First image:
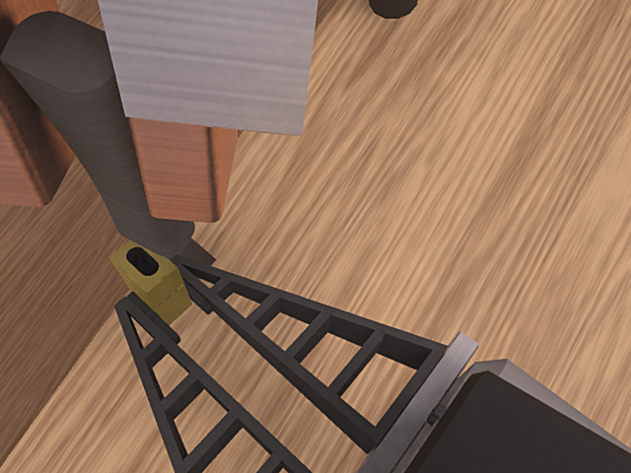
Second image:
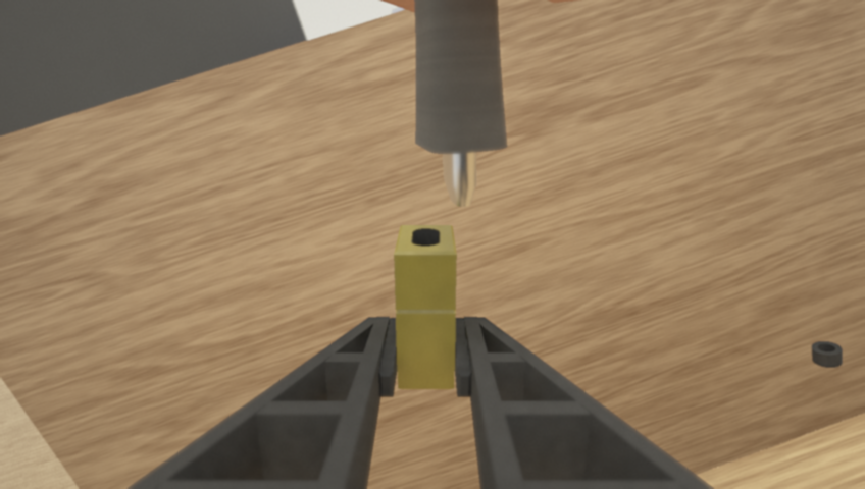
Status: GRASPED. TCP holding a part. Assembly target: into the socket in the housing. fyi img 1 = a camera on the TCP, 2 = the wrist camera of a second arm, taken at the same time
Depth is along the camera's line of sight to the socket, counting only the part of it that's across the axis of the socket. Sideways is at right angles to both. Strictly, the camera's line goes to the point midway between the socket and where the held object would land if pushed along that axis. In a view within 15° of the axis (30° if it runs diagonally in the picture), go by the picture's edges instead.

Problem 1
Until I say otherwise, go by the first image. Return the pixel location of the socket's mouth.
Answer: (142, 261)

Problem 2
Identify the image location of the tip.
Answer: (165, 244)

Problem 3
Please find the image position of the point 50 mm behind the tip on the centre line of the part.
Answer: (73, 68)

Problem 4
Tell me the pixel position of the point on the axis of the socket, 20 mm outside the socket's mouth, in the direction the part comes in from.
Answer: (117, 214)

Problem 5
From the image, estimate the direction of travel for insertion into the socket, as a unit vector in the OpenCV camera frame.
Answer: [-0.08, 0.50, 0.86]

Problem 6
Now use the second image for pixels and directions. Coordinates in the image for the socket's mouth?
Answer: (425, 236)

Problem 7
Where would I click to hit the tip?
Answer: (460, 202)

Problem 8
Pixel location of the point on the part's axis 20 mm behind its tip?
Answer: (455, 53)

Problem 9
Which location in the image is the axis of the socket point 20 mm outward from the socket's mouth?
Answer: (425, 104)

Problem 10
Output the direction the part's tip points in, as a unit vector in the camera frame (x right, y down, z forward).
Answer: [0.05, 0.94, 0.34]

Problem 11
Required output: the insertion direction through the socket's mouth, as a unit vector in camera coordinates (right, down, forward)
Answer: [0.00, 0.94, 0.33]

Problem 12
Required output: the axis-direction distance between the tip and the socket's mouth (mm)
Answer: 6.6 mm

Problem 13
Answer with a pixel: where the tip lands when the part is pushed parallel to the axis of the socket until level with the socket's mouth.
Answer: (459, 245)

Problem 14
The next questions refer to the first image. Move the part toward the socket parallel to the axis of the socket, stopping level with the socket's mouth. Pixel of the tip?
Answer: (171, 258)

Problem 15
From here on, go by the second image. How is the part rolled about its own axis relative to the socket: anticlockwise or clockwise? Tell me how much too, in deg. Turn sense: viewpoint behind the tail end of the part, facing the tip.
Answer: Anticlockwise, 13.6°

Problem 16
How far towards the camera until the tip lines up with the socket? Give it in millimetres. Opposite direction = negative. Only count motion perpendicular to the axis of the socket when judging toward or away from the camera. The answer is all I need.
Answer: -4.0

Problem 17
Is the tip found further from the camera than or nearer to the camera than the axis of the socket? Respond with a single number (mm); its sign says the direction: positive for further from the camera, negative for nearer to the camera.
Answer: -4.0

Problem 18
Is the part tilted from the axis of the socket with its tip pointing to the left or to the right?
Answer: Right

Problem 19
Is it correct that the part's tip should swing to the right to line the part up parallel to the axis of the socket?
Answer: No

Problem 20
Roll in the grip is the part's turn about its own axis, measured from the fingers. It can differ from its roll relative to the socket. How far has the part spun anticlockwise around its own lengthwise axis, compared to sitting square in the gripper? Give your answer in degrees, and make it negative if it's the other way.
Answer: -25.0
